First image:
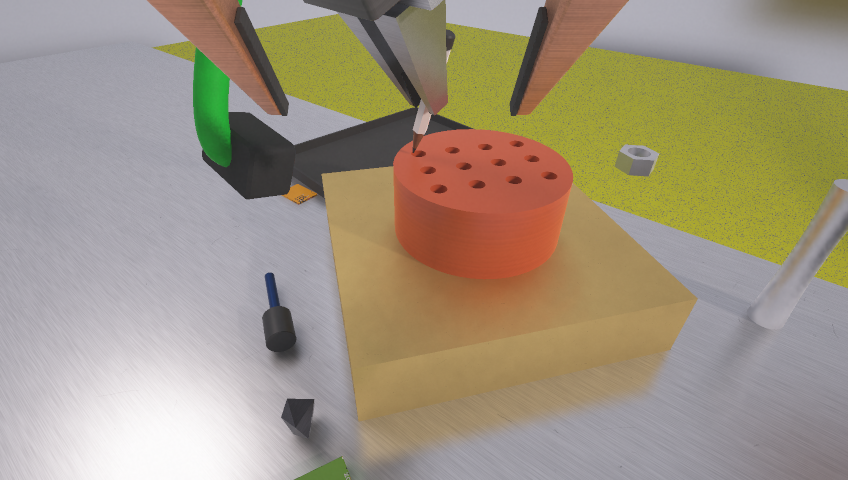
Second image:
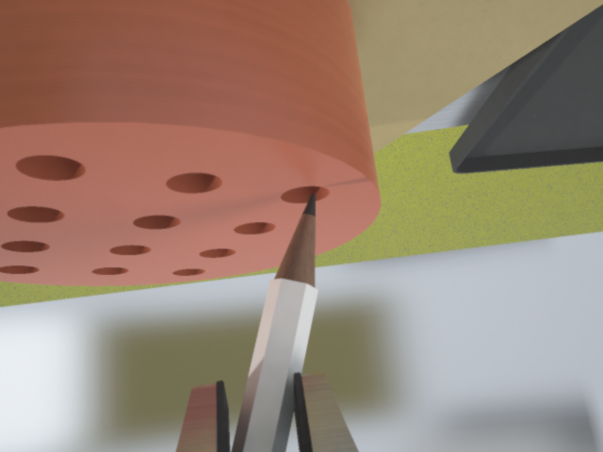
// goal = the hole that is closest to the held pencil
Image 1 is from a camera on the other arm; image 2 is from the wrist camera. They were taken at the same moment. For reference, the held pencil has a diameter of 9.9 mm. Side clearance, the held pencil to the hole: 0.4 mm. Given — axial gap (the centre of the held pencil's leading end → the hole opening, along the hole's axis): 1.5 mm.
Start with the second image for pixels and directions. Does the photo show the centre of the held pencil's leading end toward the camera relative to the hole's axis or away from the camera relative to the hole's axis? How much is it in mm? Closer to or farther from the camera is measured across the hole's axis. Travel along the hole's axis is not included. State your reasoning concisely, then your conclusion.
The second image: leading end at (313, 194), hole at (305, 195)
The first image: leading end at (413, 152), hole at (418, 153)
Let g be the gap along the axis, d the offset away from the second image's camera, and s the offset to the right in the second image
s ≈ 1.7 mm
In the second image it looks 0.1 mm out along the axis: 0.94 g + 0.34 d = 0.1
In the first image it looks -3.8 mm across the axis (right is positive): 0.66 d - 0.75 s = -3.8
Solving: g = 1.5 mm, d = -3.8 mm
Answer: toward, 3.8 mm
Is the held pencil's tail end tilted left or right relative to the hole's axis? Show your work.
Leading end at (313, 194)
50 mm back along its center line: (260, 444)
If it were straight, that would be at (343, 449)
The difference has a component of 82.2 px left
At about 5.41 px/mm, that's 82.2 / 5.41 = 15.2 mm
Its tail end leans asin(15.2 / 50) = 18° that way, so its leading end points right
Answer: left
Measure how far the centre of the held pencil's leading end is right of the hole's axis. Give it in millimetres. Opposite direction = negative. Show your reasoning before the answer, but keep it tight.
Leading end at (313, 194), hole at (305, 195)
Gap along the axis ≈ 1.5 mm
Pushed straight in, it lands at (312, 188)
Its miss has a component of 8.1 px right
Scale that way ≈ 4.65 px/mm
Offset = 8.1 / 4.65 = 1.7 mm
Answer: 1.7
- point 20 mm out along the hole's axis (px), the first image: (418, 126)
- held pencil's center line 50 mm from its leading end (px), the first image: (431, 90)
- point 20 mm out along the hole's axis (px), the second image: (315, 285)
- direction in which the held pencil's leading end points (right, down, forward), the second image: [0.20, -0.94, 0.27]
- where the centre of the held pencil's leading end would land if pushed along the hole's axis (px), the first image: (413, 154)
